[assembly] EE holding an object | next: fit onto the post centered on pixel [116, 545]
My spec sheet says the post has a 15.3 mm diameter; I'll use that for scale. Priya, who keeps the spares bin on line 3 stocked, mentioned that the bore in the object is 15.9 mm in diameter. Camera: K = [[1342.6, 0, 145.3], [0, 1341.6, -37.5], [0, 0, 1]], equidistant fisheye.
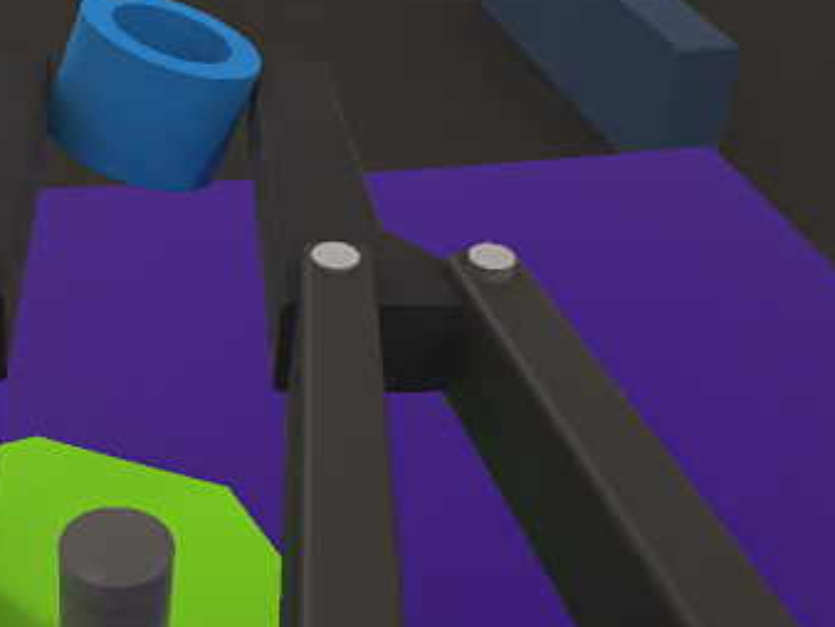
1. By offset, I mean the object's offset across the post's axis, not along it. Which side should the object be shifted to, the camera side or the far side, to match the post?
The camera side, 25.7 mm.

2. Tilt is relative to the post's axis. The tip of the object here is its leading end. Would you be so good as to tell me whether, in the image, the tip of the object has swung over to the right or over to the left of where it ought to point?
It has swung 17° over to the left.

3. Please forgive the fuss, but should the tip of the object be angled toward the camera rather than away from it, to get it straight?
No

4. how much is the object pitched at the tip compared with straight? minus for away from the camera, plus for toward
+2°

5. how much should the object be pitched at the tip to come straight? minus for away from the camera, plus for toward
-2°
